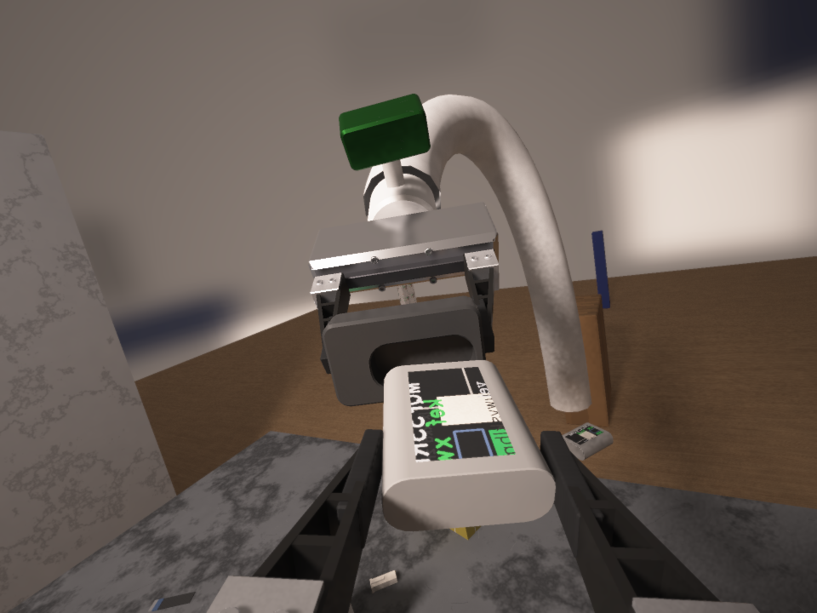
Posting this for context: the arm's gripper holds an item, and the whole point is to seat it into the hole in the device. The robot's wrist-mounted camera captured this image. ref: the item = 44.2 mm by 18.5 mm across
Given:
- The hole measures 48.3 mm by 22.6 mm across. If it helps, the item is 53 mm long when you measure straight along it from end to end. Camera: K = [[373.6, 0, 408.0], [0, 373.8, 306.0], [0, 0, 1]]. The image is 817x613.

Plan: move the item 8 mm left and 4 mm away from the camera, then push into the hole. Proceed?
No. Tilt the item's tail end 5° left and 5° towards the camera, pivoting on its leading end. Turn it 6° counterclockwise, as seen from its tail end. Then make that move, and slide it straight in.
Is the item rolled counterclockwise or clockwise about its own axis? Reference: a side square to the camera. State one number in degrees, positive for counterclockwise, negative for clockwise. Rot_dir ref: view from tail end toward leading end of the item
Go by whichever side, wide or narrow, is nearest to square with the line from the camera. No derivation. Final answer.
-10
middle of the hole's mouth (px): (423, 363)
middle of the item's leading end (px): (441, 383)
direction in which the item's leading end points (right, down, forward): [-0.05, -0.37, 0.93]
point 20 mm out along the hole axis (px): (422, 384)
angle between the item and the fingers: 11°
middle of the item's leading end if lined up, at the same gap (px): (422, 394)
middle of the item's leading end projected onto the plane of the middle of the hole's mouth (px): (439, 354)
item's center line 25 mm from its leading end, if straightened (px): (445, 421)
